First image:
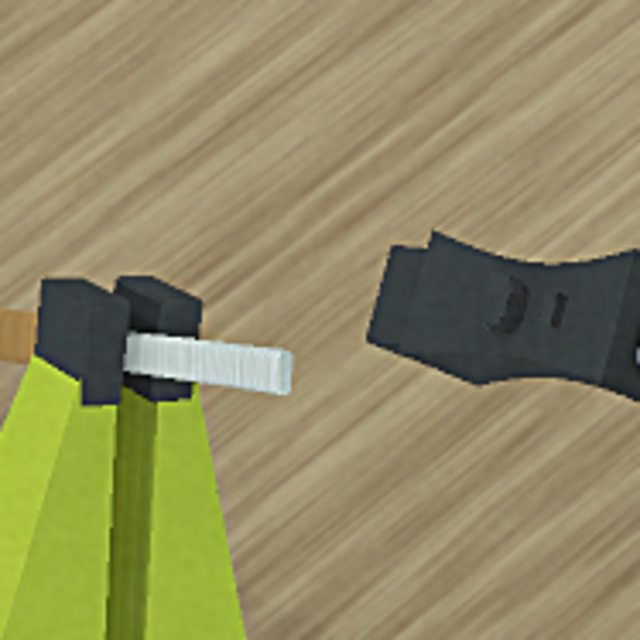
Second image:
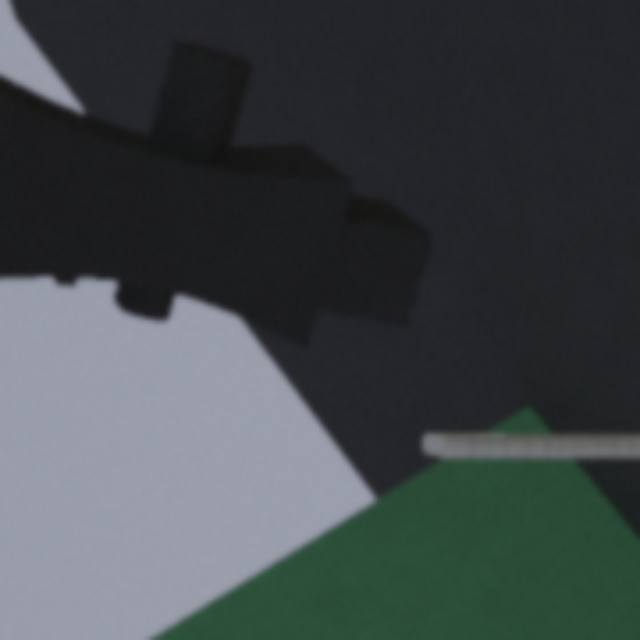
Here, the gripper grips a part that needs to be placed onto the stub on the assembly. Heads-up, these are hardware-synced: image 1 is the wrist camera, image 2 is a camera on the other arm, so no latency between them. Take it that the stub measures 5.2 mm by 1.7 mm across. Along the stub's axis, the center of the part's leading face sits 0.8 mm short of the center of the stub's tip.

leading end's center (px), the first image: (400, 302)
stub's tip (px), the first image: (285, 372)
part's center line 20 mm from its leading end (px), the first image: (528, 319)
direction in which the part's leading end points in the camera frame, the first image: [-0.78, -0.11, 0.61]
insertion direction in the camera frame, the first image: [-0.68, -0.06, 0.73]
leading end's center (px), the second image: (398, 264)
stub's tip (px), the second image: (434, 444)
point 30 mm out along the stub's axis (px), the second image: (76, 441)
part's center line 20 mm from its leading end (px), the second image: (182, 216)
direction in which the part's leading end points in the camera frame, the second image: [0.87, 0.17, 0.46]
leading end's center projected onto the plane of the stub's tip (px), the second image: (407, 264)
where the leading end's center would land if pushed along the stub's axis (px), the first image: (396, 302)
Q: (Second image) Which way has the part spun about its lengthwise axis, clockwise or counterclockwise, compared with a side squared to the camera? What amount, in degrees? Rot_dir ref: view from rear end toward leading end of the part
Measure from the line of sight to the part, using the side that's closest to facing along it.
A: 11 degrees clockwise
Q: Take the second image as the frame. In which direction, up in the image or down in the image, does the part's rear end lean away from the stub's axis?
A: up
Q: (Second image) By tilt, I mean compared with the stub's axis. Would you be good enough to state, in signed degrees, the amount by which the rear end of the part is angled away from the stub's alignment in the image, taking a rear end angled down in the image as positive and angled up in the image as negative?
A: -8°
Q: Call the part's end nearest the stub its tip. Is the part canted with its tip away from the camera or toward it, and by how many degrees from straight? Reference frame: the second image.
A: Tip away from the camera, 3°
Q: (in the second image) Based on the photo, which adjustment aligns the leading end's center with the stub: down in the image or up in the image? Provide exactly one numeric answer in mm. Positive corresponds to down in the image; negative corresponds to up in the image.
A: 15.7
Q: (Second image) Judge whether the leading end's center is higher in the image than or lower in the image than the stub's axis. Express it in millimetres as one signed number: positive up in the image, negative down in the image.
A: 15.7
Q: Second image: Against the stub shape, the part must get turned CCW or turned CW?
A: CCW
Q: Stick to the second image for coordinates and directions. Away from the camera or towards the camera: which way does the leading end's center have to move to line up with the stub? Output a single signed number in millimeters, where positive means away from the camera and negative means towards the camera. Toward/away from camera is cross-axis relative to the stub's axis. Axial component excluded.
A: -8.2
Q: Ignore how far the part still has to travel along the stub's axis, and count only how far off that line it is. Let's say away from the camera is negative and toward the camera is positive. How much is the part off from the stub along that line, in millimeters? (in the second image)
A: -8.2 mm
